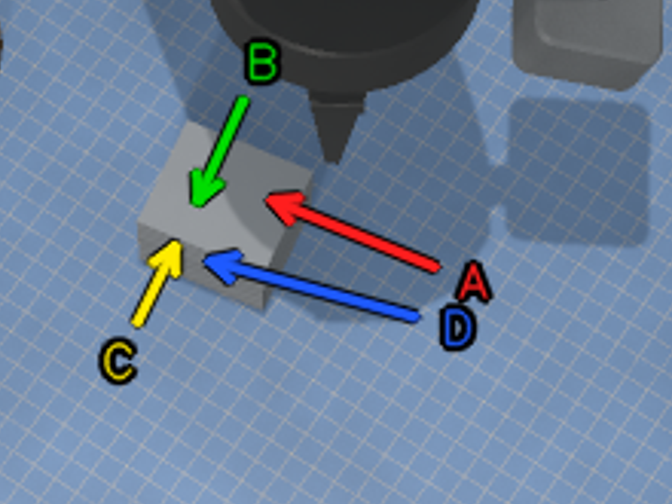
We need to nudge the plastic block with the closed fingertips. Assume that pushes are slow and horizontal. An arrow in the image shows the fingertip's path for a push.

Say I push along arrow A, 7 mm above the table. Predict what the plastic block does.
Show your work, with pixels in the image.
The push goes from [434, 267] to [271, 200].
In the image, it goes mostly left.
The center of mass is at [225, 215]. Projected to the push's height, it's at [225, 227].
The push's line passes above the center of mass.
Pushing left, above the center of mass, turns it counterclockwise.
Answer: It slides, and turns counterclockwise by about 25° (seen from above).
